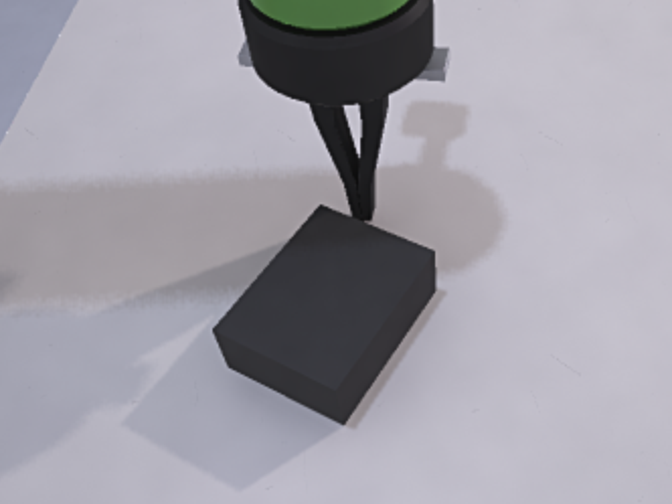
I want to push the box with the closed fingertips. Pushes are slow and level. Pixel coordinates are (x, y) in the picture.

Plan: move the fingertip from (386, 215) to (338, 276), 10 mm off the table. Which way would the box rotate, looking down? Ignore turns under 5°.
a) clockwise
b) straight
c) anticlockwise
c
